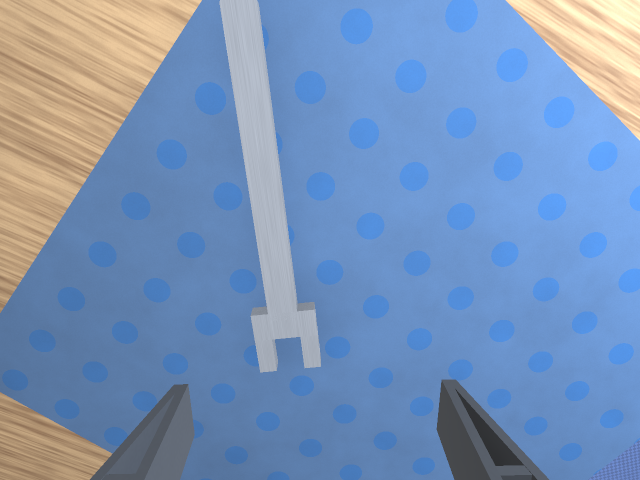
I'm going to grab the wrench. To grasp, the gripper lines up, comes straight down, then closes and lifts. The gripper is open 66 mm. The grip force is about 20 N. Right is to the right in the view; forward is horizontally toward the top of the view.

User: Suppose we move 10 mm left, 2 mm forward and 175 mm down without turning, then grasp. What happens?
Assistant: It's held firmly, and lifts cleanly.

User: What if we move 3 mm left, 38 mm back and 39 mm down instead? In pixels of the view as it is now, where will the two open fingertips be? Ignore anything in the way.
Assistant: (221, 420) and (394, 416)

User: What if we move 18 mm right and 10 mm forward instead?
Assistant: (259, 378) and (512, 373)

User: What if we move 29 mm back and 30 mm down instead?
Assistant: (222, 415) and (408, 412)
